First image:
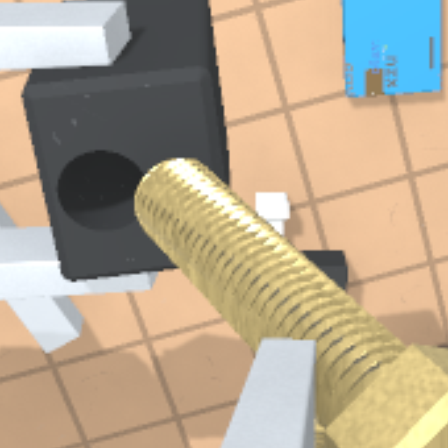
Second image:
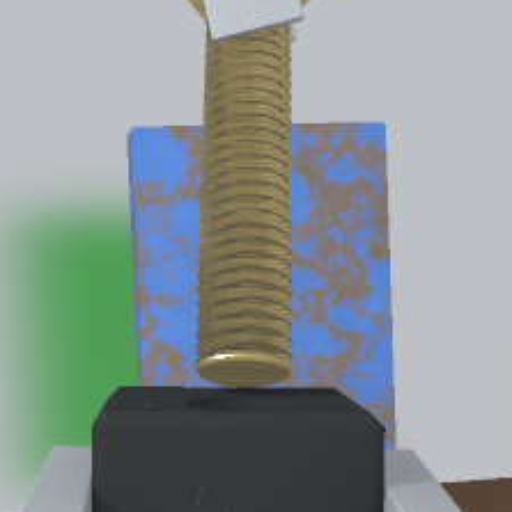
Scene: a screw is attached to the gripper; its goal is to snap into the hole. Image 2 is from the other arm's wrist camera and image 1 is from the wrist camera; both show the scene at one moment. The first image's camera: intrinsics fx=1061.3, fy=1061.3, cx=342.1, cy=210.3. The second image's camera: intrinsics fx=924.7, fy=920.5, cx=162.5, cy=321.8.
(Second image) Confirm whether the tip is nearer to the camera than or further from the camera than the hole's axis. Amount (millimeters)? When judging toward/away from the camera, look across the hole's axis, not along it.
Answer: Further, 16 mm

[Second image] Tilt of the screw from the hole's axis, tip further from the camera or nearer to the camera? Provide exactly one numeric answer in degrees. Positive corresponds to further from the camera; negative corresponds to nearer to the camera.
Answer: -24

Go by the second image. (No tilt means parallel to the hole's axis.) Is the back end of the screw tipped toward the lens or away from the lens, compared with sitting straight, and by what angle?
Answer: Away from the lens, 24°
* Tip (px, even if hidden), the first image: [173, 196]
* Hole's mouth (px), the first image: [103, 191]
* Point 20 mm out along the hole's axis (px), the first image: [95, 232]
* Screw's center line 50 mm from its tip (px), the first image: [274, 297]
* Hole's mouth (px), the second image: [241, 403]
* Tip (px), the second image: [243, 374]
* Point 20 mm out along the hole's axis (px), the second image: [242, 294]
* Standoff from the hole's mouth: 4 mm
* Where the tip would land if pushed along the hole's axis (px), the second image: [243, 392]
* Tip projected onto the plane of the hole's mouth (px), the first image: [174, 189]

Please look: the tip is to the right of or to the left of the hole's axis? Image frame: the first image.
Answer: Right

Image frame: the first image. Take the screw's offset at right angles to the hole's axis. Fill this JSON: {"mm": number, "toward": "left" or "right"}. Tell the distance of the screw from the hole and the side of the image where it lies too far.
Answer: {"mm": 16, "toward": "right"}
